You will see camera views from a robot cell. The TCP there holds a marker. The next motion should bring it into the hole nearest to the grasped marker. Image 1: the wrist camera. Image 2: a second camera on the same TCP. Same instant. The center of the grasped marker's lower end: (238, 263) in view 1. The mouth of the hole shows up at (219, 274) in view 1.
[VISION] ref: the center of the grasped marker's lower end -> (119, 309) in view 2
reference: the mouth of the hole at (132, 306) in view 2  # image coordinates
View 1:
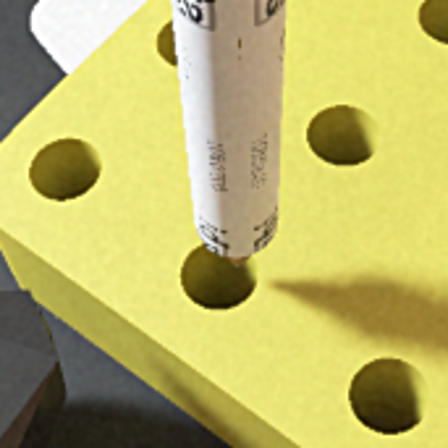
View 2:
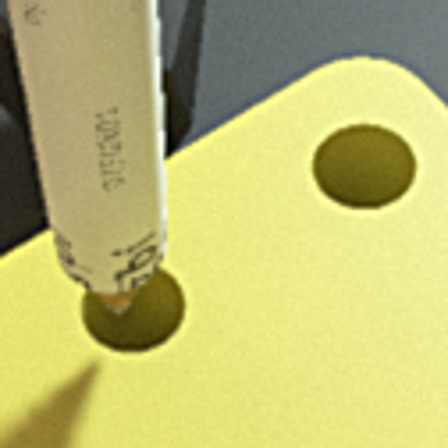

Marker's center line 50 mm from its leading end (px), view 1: (232, 94)
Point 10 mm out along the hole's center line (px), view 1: (216, 249)
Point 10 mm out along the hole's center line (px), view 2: (128, 265)
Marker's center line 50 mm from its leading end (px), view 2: (87, 41)
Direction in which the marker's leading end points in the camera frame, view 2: [0.12, 0.35, 0.93]
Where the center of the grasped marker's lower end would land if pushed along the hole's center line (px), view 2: (121, 329)
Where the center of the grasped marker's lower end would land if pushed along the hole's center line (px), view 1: (239, 276)
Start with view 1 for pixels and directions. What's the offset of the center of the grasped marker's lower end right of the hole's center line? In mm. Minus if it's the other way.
3.4
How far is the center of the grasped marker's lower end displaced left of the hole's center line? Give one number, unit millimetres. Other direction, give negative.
-3.4
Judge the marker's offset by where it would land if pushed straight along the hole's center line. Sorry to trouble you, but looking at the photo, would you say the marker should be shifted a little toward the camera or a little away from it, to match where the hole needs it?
away
